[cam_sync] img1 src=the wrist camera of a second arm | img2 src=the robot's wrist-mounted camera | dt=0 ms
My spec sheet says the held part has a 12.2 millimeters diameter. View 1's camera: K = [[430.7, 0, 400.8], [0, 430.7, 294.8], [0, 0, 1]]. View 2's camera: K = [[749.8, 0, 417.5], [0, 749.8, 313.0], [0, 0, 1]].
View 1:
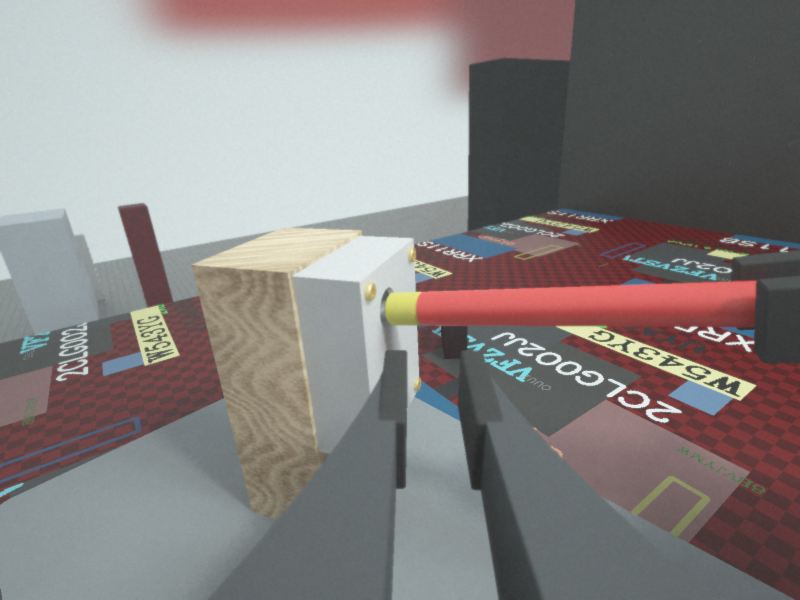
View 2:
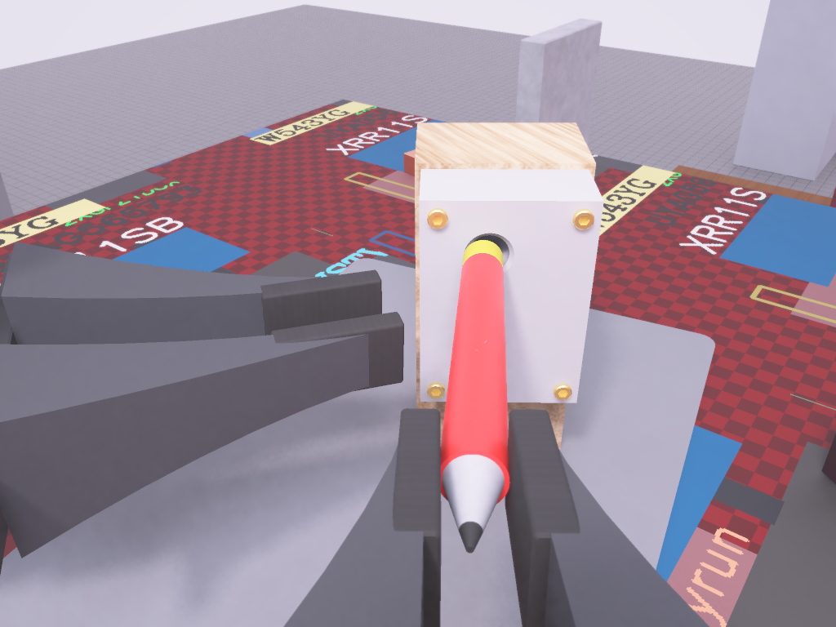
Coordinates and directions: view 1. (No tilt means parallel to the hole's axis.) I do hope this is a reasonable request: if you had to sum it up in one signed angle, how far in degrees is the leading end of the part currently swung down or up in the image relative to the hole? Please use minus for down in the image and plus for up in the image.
-5.9°

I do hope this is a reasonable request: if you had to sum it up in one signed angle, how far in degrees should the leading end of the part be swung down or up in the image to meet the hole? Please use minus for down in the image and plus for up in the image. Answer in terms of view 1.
+5.9°

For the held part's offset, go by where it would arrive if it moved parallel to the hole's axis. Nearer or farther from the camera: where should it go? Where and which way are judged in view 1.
farther

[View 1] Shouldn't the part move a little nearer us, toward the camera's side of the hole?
No

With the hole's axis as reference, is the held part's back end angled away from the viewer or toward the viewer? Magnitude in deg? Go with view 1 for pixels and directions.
toward, 7.4°

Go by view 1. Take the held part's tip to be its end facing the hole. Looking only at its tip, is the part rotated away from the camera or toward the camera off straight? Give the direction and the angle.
Away from the camera, 7.4°

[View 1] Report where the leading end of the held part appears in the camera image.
(391, 309)

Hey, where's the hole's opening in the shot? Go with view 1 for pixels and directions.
(387, 307)

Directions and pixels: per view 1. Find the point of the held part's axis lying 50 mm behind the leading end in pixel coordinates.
(527, 307)

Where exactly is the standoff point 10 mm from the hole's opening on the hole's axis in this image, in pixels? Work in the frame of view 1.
(412, 310)

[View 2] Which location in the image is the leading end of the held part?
(483, 258)

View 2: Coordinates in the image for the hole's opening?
(488, 255)

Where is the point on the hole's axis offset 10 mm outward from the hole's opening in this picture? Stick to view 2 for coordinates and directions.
(490, 271)

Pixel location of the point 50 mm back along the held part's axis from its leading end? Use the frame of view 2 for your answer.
(480, 324)

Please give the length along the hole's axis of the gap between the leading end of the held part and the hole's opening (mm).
2.2 mm

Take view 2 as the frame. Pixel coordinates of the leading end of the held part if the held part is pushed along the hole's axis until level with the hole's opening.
(482, 254)

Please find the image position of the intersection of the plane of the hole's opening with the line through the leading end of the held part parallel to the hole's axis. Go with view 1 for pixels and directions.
(385, 308)

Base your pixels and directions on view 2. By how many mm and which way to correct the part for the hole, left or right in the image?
1.9 mm right

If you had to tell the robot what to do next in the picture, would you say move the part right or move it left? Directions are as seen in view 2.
I'd say move it right.
